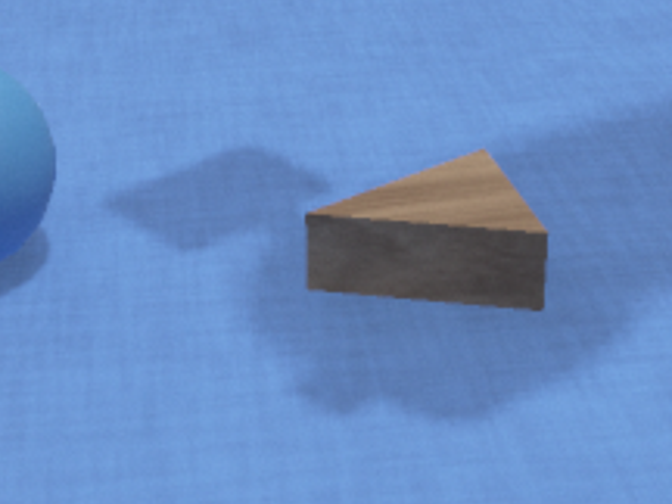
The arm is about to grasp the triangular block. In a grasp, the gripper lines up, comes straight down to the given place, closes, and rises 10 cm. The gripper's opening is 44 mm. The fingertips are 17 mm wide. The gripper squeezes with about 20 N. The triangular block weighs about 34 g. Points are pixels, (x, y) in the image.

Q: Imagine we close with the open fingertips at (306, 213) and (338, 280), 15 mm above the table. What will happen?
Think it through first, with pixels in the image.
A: Way in: clear.
The fingers overlap it by 13 mm from their tips.
Width at the pads: 11 mm
Once gripped, the pads press on it about 25° from head-on.
Weight: about 34 g
Center of mass: (444, 234), 38 mm horizontally from the middle of where it's gripped
The pads can hold that.
Answer: It's held firmly, and lifts cleanly.
